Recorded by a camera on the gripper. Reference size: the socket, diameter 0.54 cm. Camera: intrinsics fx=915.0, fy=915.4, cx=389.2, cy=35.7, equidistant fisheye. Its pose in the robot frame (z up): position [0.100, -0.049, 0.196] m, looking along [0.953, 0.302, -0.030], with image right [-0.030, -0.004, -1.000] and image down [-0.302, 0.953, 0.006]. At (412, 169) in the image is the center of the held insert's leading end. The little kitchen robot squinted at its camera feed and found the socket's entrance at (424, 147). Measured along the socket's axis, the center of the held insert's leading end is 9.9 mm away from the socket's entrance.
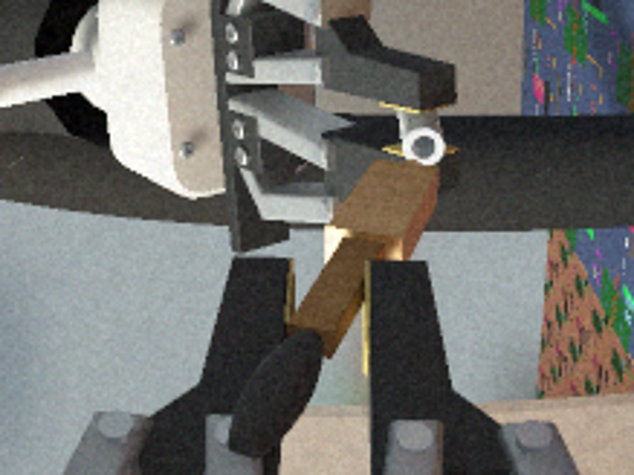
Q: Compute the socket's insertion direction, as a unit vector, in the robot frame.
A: [1.00, 0.06, 0.01]

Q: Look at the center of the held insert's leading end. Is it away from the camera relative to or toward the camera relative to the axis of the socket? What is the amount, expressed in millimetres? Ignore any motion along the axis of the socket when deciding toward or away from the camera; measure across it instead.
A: Away, 0.5 mm

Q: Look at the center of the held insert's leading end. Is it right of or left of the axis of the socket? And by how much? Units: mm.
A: Left, 3.4 mm

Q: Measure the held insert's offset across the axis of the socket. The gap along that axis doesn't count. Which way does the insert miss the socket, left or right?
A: left

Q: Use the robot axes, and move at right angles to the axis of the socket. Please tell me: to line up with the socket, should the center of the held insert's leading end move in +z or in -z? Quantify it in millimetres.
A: -z, 3.2 mm

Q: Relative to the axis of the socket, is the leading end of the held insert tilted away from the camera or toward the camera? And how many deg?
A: Away, 4°

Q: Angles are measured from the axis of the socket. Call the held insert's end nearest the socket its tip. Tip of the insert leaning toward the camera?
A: No

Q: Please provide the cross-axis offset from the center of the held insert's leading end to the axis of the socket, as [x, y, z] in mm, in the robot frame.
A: [0.1, -1.1, -3.2]

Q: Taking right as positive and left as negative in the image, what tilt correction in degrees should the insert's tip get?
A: -15°

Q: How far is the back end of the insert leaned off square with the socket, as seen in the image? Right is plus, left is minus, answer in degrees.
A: -15°
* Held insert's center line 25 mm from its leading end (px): (385, 216)
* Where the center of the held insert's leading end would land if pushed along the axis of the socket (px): (410, 152)
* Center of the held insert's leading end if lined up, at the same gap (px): (428, 164)
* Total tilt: 16°
